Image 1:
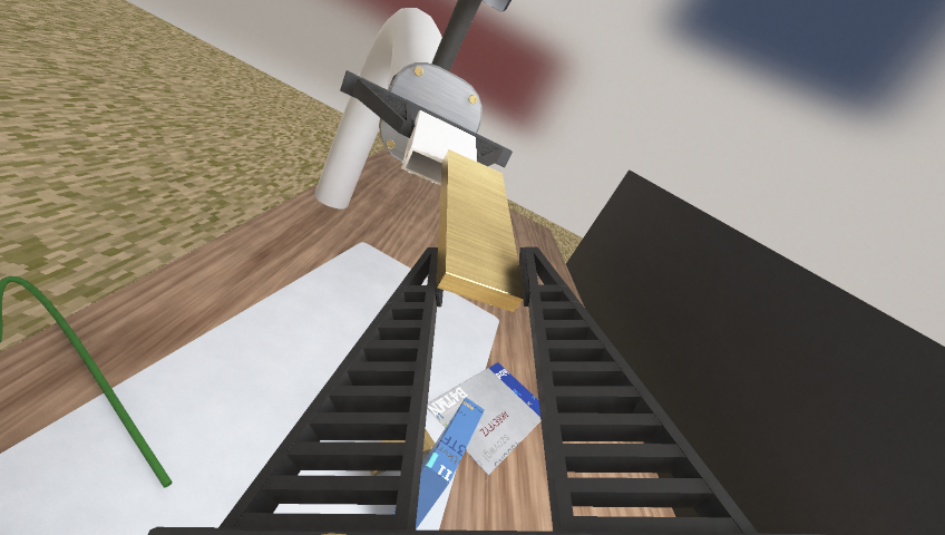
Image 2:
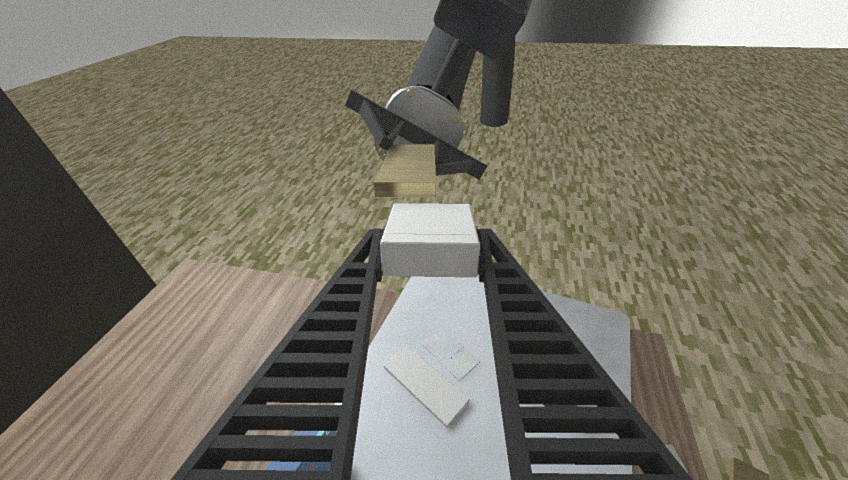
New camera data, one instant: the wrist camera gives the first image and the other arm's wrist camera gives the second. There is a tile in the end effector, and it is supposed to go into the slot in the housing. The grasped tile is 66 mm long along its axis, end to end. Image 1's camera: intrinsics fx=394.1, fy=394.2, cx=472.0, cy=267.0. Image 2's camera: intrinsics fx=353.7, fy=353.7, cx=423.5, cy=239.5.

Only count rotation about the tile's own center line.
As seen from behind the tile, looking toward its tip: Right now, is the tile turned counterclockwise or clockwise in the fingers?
clockwise
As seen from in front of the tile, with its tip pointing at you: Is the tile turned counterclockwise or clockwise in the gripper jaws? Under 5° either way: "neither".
counterclockwise
